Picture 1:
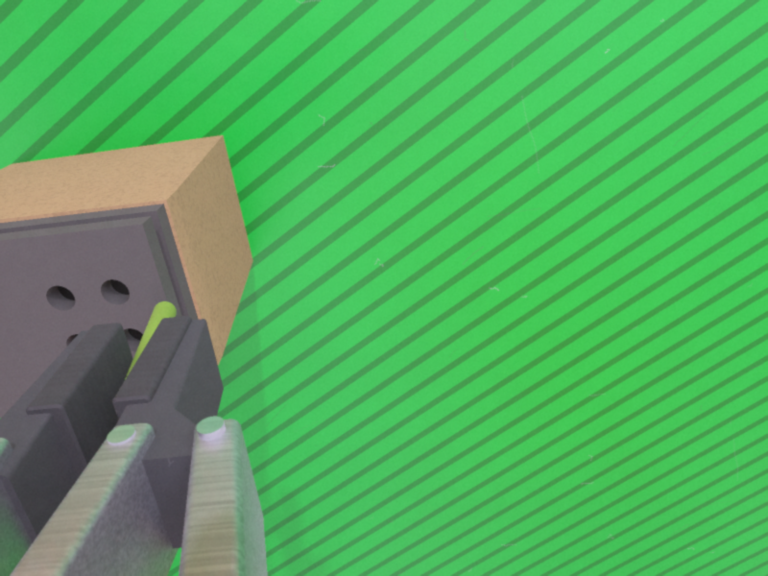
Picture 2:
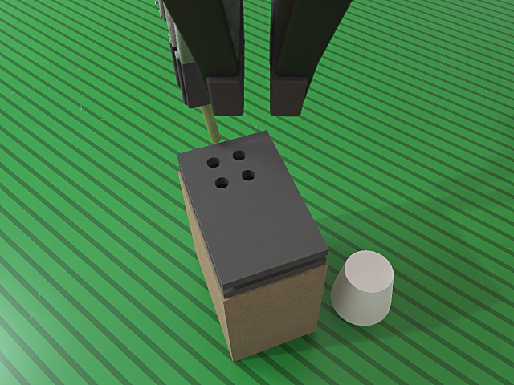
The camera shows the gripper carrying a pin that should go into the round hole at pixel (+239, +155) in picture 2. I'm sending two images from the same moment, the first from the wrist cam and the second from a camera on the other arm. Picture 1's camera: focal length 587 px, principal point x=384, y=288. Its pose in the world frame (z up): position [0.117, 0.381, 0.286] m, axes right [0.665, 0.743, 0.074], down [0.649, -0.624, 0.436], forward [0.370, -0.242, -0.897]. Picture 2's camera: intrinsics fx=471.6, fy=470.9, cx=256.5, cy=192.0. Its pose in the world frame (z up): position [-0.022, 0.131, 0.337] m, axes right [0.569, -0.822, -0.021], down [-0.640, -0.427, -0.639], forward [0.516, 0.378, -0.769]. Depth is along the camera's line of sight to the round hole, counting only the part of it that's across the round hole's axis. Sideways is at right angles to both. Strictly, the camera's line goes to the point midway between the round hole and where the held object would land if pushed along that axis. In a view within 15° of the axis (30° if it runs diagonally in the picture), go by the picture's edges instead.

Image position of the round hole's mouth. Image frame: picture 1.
x=132, y=340
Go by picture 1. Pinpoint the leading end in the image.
x=165, y=311
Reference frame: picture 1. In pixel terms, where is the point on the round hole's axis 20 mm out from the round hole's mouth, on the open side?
x=106, y=376
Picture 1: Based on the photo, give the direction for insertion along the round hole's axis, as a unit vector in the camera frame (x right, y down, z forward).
[0.00, -0.44, 0.90]
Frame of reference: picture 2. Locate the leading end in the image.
x=216, y=140
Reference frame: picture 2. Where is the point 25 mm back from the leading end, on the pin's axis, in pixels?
x=206, y=108
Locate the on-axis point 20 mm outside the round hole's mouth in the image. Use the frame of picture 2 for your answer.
x=238, y=134
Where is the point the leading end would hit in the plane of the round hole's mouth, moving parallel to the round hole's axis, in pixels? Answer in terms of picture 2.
x=216, y=143
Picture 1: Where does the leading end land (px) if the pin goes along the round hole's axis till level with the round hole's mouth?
x=168, y=306
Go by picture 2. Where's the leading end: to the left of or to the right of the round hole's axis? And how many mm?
Left, 14.0 mm
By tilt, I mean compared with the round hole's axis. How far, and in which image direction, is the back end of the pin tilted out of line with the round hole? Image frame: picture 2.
10° to the left
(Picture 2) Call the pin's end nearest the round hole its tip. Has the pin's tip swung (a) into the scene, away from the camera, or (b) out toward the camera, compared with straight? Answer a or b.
b
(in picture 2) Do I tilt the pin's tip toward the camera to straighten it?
No.
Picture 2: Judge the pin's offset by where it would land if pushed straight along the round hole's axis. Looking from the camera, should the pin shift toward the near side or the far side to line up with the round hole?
Near side
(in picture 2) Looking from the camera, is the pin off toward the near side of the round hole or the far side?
Far side
